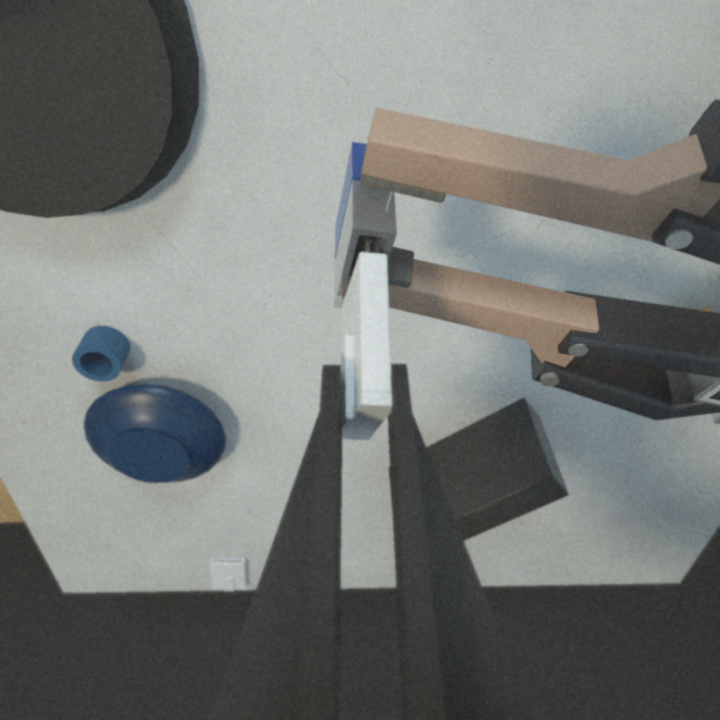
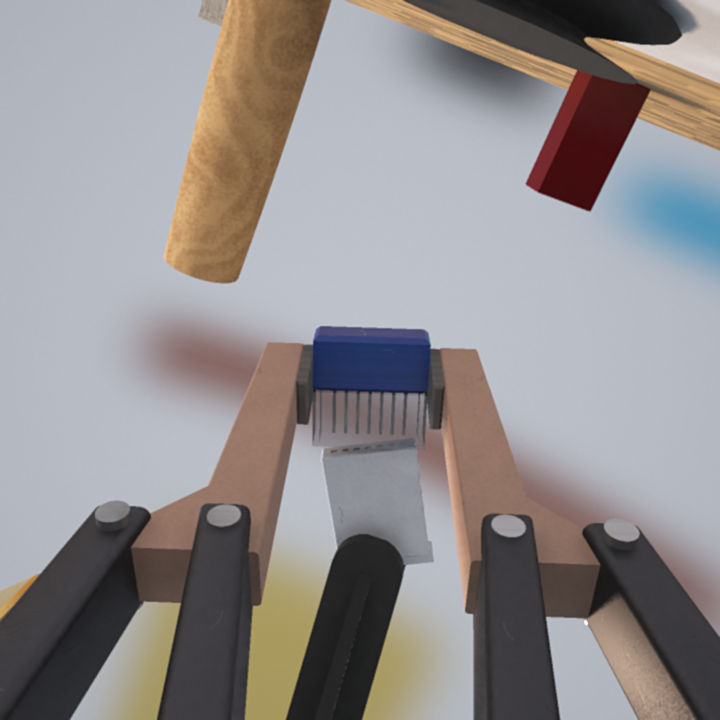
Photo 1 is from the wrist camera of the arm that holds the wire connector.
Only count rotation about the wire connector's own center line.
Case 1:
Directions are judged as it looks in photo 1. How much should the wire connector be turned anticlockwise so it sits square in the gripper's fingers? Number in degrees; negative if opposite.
10.7
